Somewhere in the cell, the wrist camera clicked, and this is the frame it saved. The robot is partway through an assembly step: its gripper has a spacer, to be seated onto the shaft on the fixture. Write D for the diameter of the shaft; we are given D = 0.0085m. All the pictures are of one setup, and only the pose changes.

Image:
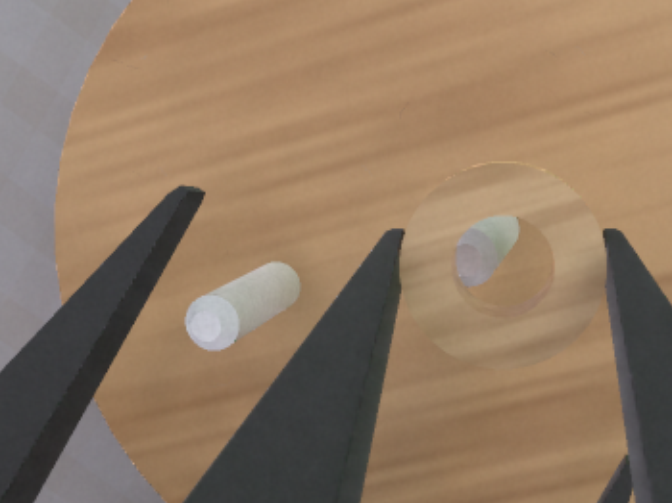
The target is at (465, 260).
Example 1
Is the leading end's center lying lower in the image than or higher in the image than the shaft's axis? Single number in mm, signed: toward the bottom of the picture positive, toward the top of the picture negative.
-0.9

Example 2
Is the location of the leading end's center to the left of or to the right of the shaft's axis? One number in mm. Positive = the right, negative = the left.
5.9

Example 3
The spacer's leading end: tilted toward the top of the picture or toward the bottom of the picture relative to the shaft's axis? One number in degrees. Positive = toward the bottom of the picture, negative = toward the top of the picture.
3

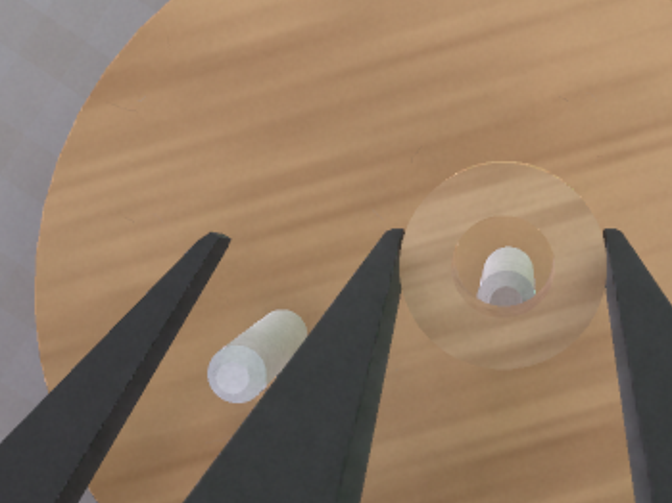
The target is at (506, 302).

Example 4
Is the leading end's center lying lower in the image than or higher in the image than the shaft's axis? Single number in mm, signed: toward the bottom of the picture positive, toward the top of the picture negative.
-6.9

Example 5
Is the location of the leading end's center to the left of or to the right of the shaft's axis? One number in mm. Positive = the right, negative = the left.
-0.2

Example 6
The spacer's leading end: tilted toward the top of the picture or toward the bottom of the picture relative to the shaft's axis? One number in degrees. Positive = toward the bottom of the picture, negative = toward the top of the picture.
0

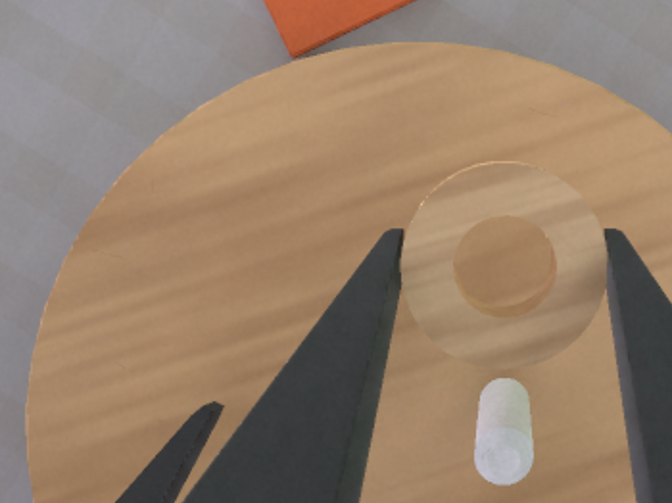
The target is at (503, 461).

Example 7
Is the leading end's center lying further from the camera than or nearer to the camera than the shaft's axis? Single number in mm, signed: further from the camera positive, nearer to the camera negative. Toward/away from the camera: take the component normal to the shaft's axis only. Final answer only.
-28.9

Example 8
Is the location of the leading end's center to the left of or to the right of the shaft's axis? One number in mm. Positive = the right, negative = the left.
-0.7

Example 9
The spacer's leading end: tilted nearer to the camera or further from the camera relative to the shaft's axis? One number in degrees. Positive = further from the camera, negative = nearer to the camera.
0

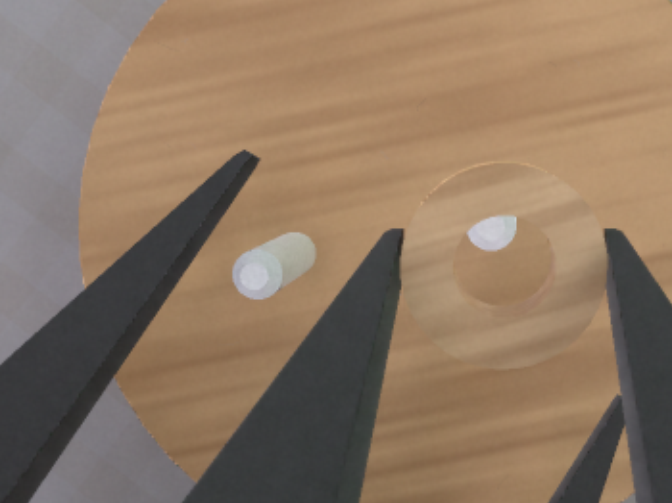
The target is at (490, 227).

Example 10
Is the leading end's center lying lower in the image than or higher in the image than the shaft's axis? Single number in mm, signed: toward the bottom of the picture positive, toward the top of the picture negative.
1.2

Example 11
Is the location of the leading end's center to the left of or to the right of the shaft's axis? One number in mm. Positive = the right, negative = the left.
2.5

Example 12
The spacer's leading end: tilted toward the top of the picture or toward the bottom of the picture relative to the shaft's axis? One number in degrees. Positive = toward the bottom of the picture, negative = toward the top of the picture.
0

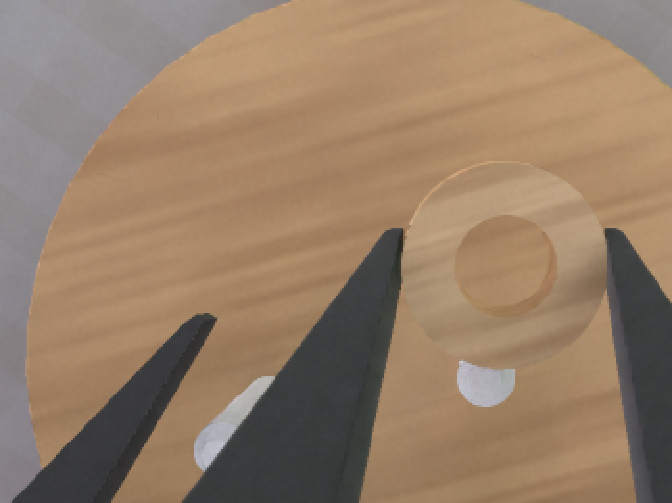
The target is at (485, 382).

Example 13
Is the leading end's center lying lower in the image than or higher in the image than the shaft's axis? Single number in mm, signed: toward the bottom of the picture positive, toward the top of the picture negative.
-18.8

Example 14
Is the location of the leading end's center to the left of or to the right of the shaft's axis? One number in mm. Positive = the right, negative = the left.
2.5

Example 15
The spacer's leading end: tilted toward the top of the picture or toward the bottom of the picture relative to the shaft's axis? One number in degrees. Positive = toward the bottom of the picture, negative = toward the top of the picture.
0

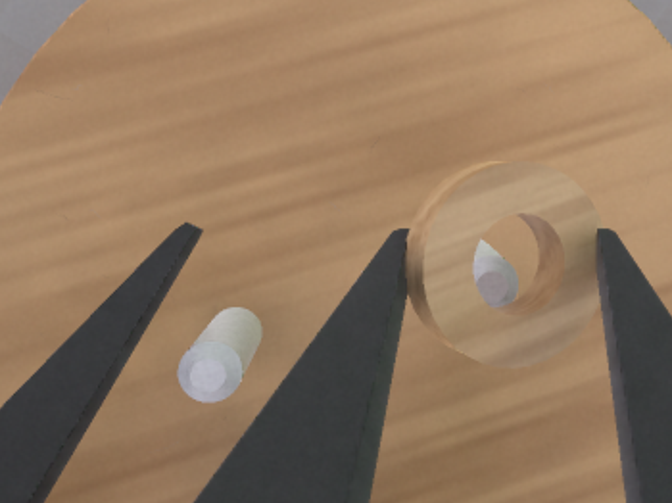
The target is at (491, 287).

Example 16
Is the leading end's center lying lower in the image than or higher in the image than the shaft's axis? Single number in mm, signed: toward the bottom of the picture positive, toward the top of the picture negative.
-4.9

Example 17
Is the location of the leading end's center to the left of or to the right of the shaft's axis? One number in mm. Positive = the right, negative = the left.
-0.2

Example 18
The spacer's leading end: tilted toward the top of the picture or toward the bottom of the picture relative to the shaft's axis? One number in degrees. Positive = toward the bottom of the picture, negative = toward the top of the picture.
1

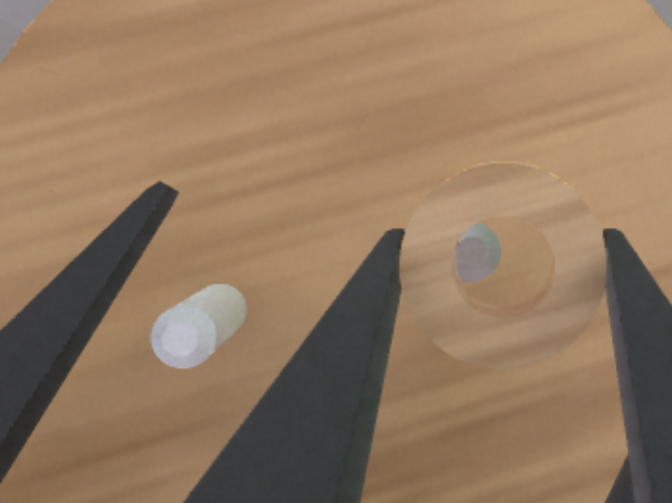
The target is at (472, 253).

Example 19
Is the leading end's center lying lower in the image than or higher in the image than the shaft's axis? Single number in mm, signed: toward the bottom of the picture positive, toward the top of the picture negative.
0.5

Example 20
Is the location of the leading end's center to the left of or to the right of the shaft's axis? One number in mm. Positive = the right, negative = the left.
4.1

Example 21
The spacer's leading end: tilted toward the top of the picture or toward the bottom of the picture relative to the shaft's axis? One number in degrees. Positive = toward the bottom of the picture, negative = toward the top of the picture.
-3

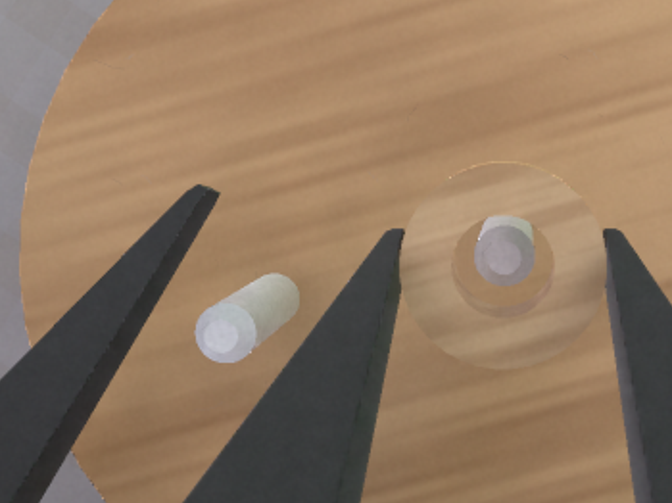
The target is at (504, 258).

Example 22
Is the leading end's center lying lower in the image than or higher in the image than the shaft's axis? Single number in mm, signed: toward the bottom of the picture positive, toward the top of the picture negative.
0.0

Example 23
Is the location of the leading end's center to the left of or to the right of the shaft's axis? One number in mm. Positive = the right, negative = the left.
0.0

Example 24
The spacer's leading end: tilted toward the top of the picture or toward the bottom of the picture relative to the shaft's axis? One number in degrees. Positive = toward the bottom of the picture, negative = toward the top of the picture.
0
